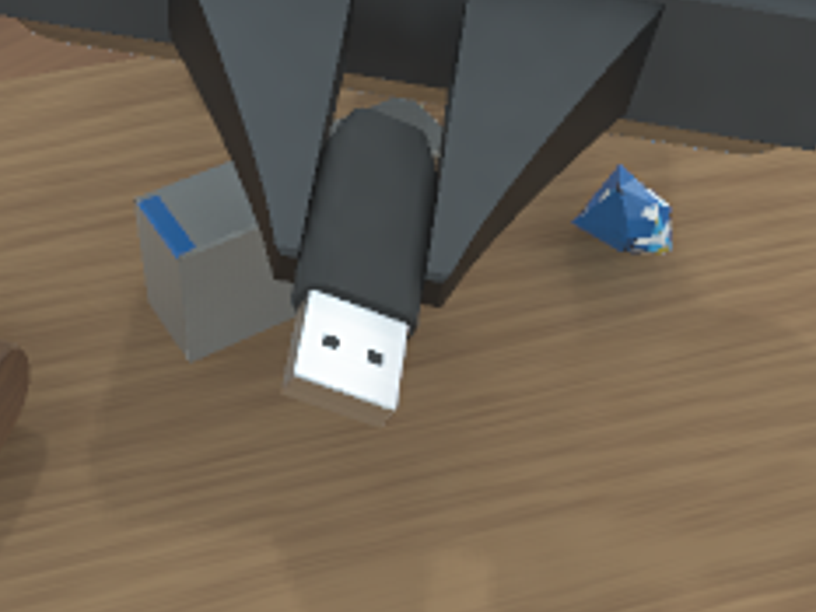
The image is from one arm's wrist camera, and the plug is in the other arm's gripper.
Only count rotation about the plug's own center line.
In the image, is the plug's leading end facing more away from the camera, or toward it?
Toward

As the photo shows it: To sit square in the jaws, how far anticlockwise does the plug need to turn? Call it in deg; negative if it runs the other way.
17

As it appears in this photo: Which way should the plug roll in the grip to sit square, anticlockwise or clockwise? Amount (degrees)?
17° anticlockwise

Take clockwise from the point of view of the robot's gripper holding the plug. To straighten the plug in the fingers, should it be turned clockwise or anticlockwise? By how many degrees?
17° clockwise
